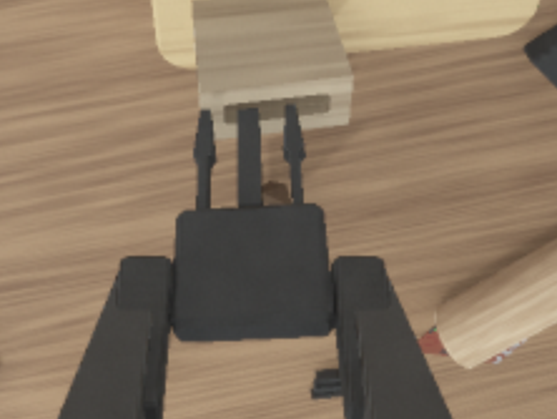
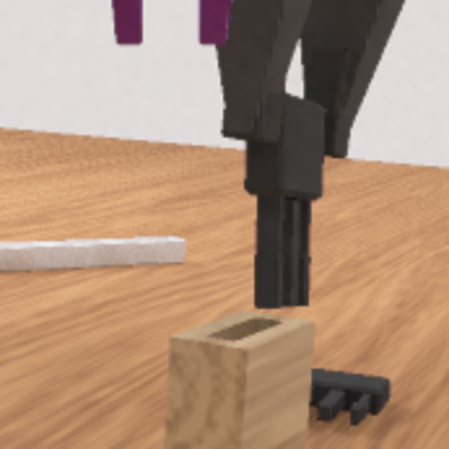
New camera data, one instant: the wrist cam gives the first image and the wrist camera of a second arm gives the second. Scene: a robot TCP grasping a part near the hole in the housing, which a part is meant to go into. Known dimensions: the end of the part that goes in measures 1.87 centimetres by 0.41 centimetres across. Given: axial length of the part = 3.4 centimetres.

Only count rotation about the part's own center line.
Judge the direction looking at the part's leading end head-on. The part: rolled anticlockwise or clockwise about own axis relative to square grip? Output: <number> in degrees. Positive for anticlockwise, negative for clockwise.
-5.0
